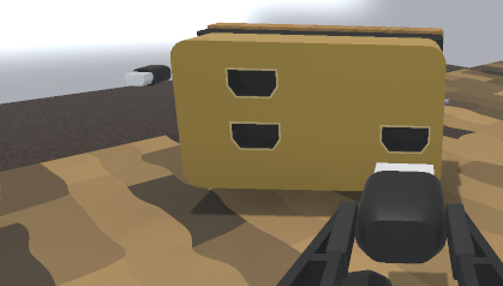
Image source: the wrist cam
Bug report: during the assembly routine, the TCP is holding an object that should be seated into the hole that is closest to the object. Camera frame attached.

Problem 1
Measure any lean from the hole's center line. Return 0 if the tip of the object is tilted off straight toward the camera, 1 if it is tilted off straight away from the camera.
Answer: 1
